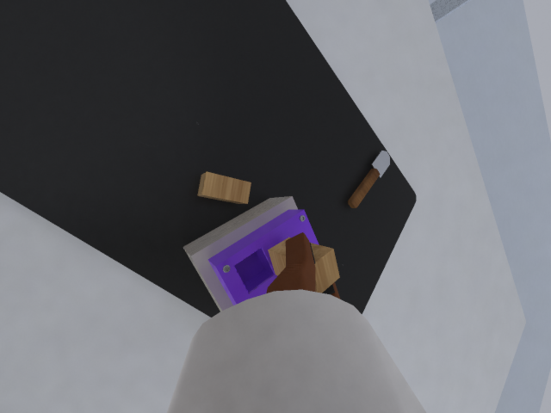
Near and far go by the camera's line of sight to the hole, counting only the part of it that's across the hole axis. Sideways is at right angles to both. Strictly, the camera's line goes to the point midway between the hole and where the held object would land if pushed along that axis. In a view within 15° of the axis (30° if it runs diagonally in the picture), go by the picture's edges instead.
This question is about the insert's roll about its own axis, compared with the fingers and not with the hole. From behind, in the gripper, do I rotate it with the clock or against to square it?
against
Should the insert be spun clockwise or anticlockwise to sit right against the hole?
anticlockwise
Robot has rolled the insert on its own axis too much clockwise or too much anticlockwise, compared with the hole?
clockwise
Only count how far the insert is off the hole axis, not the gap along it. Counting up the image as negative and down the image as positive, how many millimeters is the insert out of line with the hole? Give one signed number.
-17.9 mm
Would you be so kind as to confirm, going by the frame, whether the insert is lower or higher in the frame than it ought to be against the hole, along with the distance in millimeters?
Higher, 17.9 mm
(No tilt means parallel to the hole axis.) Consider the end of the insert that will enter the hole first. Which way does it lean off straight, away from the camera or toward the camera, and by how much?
Toward the camera, 9°
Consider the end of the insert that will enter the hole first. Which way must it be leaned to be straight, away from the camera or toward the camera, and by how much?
Away from the camera, 9°
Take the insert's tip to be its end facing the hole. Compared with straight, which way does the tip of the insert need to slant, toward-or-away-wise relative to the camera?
Away from the camera
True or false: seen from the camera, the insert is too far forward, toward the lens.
False
